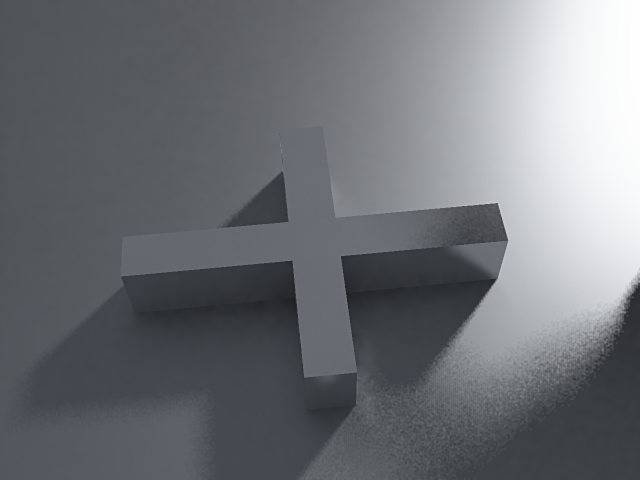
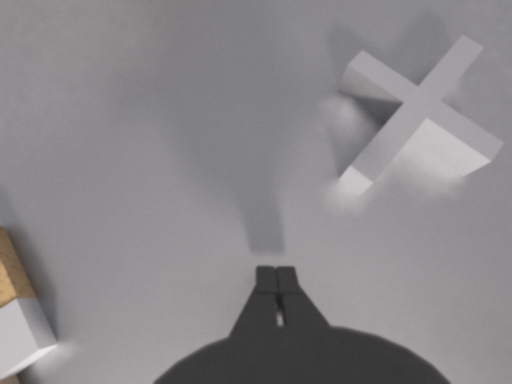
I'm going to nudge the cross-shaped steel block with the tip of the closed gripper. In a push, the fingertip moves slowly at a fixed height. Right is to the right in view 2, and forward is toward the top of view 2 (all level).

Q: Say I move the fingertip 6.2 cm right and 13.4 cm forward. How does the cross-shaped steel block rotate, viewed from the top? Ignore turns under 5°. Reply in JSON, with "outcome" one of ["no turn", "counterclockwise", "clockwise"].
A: {"outcome": "clockwise"}

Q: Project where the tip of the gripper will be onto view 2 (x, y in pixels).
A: (370, 52)

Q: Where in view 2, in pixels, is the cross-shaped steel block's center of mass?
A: (412, 112)

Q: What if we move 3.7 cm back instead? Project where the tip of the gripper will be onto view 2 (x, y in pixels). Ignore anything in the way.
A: (276, 366)

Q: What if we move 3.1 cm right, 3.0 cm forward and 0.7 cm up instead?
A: (338, 211)

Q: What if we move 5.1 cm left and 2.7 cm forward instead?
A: (172, 221)

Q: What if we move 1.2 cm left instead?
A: (249, 276)
